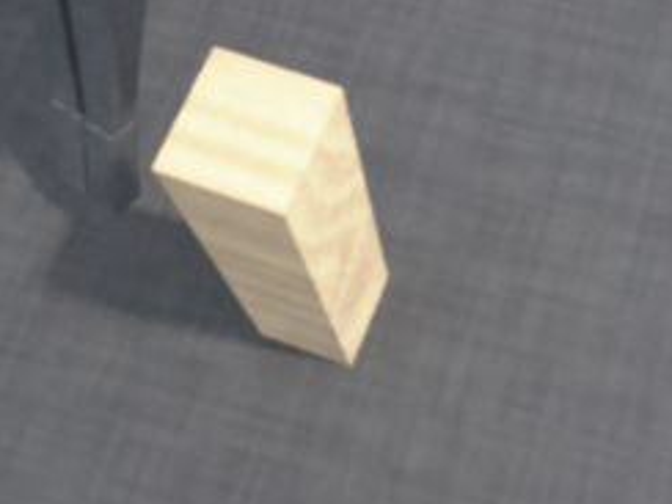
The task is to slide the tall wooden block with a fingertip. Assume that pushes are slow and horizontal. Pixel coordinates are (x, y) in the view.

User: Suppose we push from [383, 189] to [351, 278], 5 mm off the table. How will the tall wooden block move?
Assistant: It slides, and turns clockwise by about 15° (seen from above).

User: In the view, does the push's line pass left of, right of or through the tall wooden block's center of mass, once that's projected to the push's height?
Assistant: Right of it

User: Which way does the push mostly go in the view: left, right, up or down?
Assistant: down
